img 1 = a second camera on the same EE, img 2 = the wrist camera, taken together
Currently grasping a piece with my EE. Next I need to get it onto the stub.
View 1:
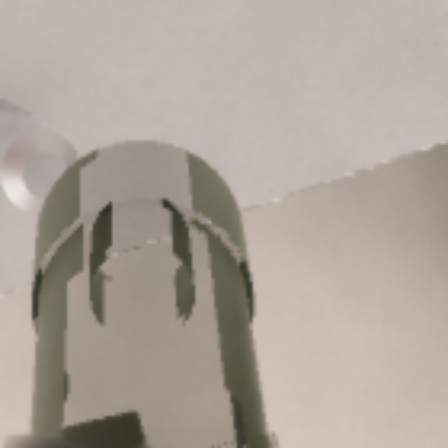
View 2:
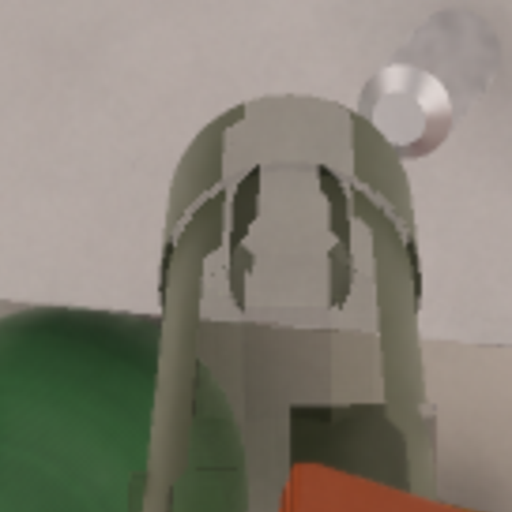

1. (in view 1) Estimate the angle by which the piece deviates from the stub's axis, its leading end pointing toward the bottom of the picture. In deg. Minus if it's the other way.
-5
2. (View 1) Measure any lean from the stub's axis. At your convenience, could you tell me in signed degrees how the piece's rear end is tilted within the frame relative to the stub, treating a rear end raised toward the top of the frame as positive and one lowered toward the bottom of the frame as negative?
-5°
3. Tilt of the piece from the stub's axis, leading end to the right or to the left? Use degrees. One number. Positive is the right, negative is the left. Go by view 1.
16
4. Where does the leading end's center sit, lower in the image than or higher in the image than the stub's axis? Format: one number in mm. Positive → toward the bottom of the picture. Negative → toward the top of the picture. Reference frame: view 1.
0.5
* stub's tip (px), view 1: (45, 175)
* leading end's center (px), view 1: (139, 240)
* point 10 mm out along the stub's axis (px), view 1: (73, 196)
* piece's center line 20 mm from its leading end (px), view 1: (143, 321)
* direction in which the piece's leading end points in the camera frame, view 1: [0.00, -0.44, 0.90]
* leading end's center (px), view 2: (290, 211)
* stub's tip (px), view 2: (399, 118)
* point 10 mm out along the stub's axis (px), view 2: (365, 156)
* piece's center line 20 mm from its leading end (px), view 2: (290, 305)
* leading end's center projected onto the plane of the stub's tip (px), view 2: (384, 107)
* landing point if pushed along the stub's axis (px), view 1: (59, 179)
